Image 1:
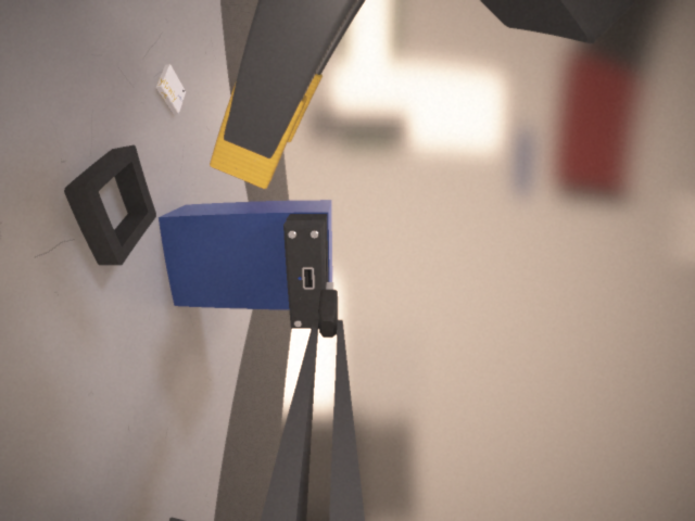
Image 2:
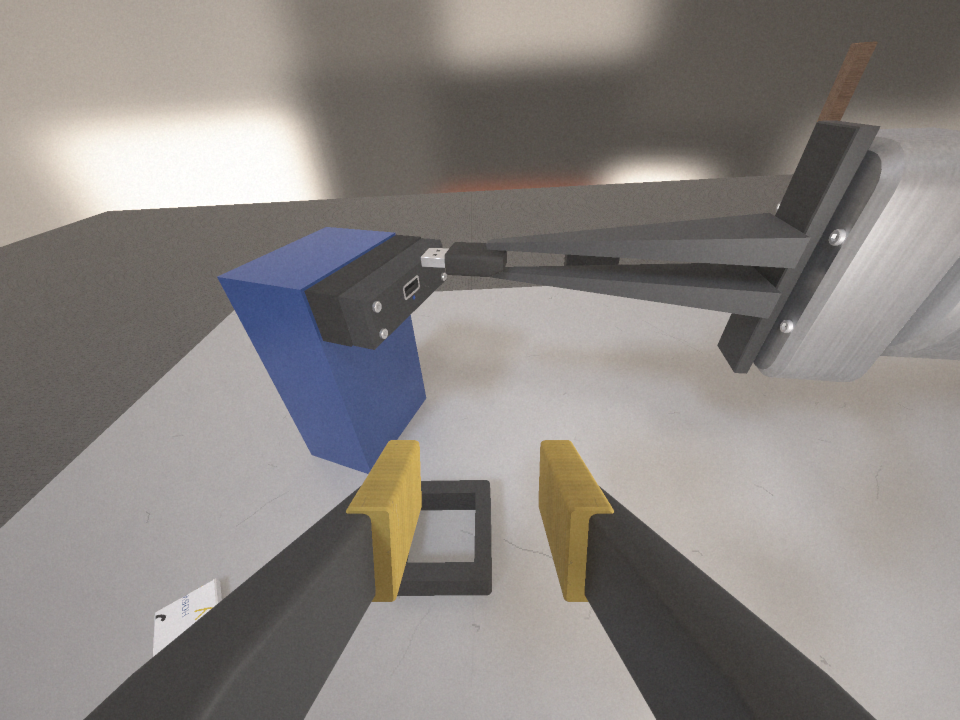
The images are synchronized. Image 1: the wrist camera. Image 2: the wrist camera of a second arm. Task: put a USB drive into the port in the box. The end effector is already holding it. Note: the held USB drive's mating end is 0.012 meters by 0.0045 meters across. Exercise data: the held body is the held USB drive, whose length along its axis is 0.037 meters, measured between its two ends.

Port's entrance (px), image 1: (308, 278)
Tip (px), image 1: (330, 290)
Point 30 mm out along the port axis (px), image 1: (302, 300)
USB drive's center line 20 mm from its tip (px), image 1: (328, 310)
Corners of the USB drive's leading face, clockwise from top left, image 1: (326, 281), (333, 281), (334, 298), (327, 298)
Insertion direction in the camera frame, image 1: [0.00, -0.34, 0.94]
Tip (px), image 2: (425, 257)
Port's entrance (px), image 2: (411, 287)
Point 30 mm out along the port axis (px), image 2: (469, 295)
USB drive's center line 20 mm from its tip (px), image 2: (467, 258)
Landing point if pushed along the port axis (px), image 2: (412, 255)
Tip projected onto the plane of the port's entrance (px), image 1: (330, 285)
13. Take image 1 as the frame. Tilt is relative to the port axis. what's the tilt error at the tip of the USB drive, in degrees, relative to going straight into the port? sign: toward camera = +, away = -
+8°
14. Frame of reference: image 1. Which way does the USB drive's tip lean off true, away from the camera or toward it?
Toward
